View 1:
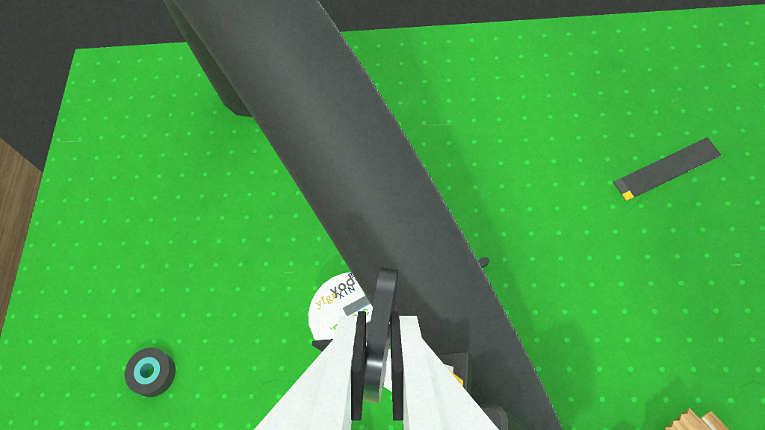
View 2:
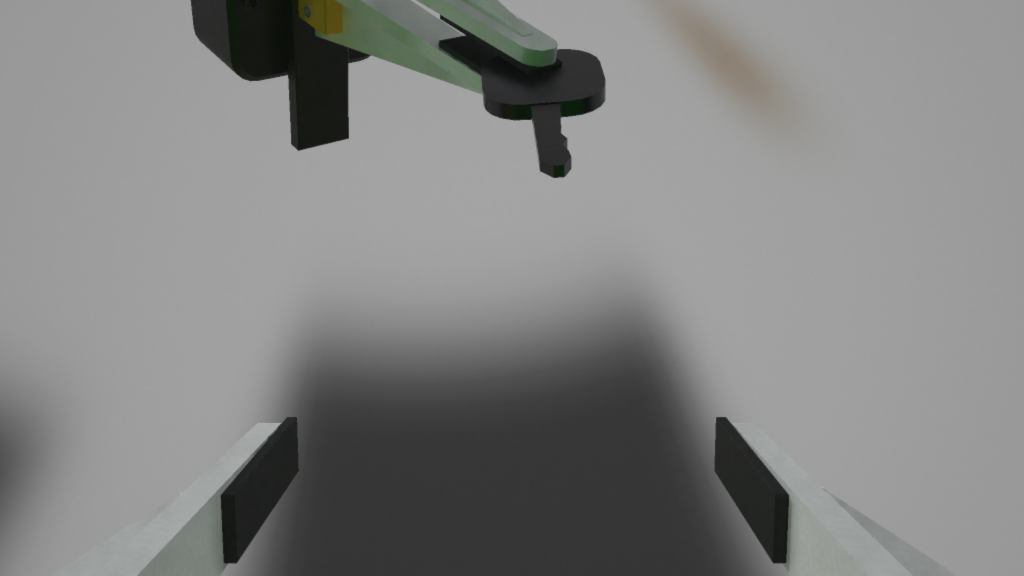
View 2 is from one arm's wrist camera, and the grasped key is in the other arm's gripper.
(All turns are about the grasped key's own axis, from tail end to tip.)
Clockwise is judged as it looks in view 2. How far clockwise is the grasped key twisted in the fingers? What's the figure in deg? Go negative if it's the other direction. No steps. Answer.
-9
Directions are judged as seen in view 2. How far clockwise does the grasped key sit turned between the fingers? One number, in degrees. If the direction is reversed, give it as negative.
-9
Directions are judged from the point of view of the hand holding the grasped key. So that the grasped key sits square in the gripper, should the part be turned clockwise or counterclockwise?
Counterclockwise
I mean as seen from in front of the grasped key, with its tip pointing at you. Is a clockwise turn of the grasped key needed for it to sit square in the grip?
Yes
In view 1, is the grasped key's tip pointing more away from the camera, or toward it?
Away
